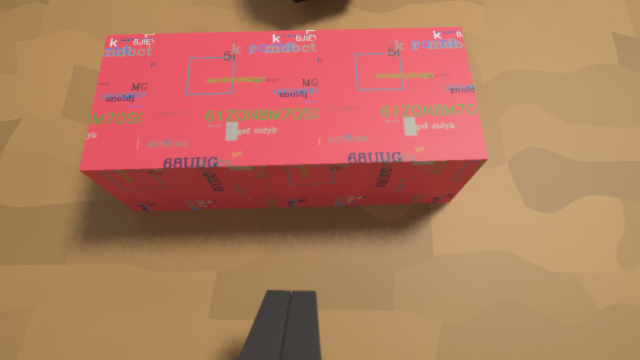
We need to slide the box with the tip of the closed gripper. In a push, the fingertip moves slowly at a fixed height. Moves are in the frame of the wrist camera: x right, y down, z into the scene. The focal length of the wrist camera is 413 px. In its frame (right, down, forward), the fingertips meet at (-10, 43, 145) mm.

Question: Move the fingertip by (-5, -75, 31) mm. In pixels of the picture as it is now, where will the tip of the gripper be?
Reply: (285, 103)

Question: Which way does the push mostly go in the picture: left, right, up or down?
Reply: up

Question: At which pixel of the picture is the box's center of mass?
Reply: (289, 124)

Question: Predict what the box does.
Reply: It slides along with almost no turn.
